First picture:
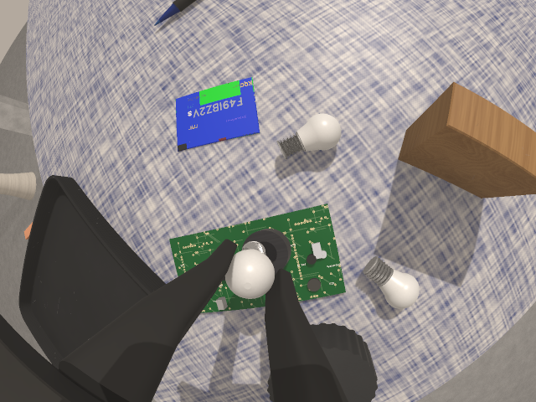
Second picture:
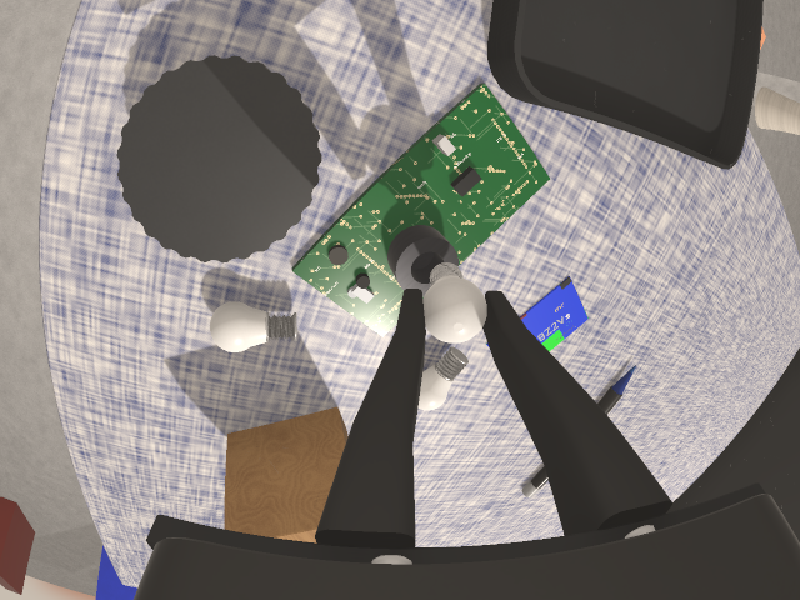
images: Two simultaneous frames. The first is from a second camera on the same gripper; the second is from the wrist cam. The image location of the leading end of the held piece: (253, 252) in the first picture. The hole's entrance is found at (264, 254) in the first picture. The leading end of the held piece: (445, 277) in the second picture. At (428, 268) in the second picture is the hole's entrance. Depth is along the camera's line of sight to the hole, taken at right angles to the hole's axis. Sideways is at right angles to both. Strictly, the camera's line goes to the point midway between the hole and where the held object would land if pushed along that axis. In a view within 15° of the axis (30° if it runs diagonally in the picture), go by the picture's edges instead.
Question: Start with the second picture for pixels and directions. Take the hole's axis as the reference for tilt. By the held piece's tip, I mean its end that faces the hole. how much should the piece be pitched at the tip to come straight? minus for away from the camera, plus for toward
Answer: +12.8°
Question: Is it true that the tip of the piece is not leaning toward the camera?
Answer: Yes
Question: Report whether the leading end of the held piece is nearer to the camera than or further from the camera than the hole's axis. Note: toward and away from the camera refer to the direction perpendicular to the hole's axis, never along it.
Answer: Further
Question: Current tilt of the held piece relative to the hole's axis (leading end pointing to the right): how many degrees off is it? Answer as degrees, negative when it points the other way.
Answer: 9.8
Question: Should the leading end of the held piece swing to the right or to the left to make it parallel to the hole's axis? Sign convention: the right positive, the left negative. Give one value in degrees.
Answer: -9.8
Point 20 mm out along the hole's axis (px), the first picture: (254, 261)
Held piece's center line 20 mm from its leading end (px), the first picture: (250, 269)
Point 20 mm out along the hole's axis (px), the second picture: (447, 295)
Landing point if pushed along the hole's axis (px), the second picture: (438, 267)
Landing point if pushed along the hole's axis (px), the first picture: (257, 249)
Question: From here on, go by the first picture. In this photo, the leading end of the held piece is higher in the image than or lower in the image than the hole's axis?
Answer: Higher
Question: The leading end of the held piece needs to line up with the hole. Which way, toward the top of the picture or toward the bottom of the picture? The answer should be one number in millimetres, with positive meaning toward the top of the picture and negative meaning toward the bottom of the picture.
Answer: -2.2
